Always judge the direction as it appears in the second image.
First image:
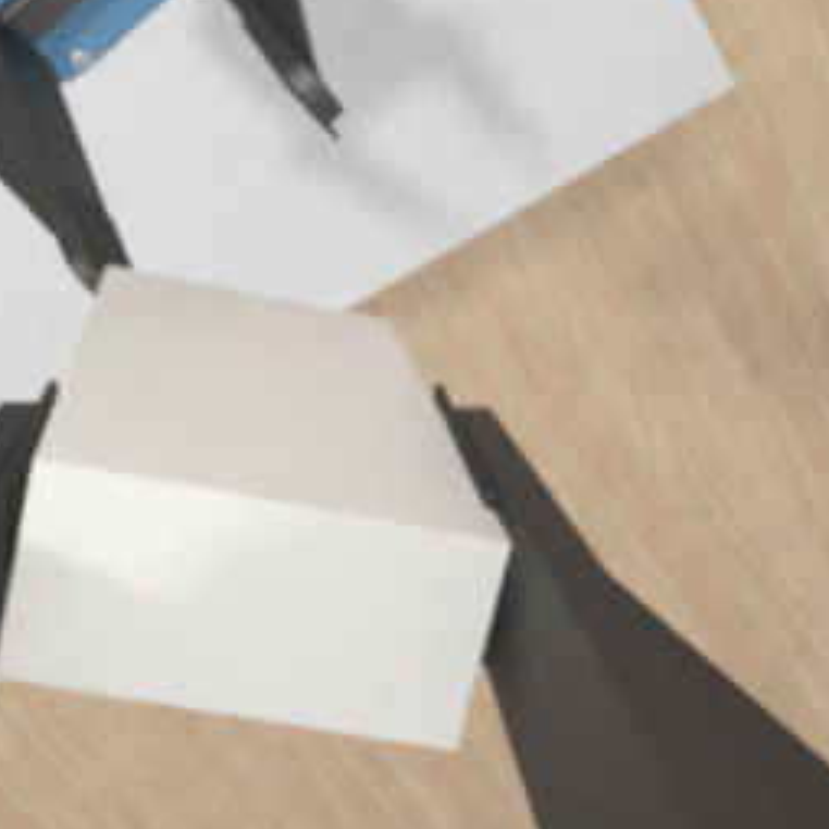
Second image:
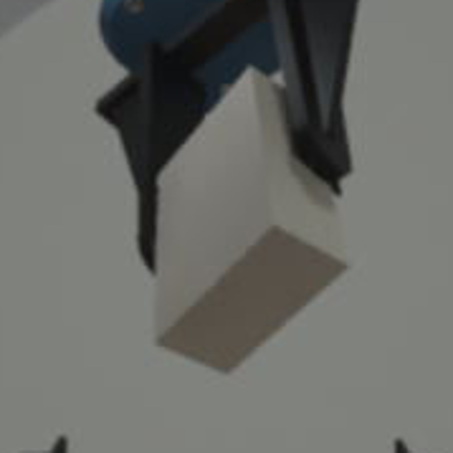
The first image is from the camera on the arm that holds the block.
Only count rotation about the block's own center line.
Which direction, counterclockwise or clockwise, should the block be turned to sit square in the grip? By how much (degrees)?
Clockwise, 11 deg

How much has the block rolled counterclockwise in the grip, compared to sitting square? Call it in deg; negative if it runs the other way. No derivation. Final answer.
11

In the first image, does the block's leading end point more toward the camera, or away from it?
Away
